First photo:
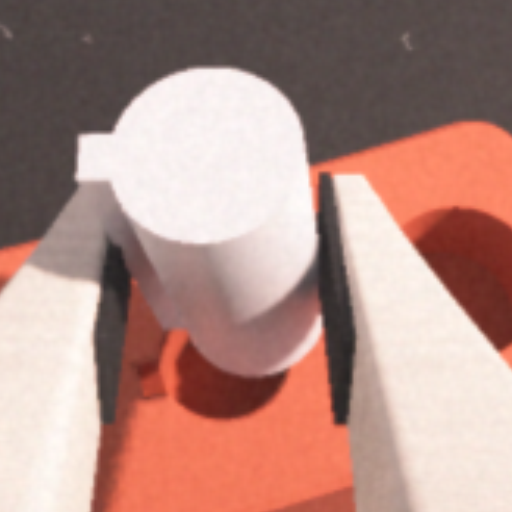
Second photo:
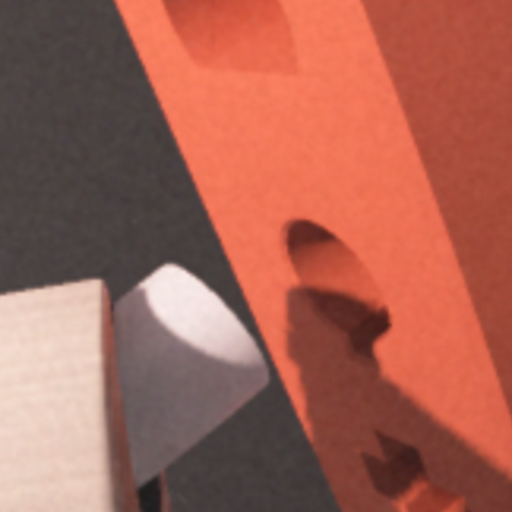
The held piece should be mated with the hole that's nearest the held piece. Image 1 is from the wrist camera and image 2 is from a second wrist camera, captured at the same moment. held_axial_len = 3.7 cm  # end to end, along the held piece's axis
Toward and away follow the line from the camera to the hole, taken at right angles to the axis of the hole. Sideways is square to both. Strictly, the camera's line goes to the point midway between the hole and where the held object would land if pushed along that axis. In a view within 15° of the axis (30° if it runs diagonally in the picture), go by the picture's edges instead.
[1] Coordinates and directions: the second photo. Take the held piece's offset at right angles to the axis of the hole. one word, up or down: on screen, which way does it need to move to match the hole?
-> down
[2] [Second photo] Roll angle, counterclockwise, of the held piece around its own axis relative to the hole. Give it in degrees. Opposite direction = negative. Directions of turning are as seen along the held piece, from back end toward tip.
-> -17.2
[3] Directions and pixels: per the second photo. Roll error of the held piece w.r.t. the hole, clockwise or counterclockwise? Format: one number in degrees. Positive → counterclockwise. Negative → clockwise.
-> -17.2
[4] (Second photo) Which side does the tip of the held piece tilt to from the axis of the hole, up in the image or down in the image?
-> Up
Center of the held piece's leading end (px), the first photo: (255, 309)
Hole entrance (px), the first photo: (221, 357)
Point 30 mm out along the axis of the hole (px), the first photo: (214, 258)
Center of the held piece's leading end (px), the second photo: (213, 326)
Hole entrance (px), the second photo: (333, 285)
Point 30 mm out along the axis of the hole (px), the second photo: (75, 459)
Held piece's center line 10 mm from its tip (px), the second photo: (128, 393)
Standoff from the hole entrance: 12.9 mm
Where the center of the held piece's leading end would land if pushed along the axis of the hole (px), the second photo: (319, 252)
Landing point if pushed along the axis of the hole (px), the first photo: (254, 346)
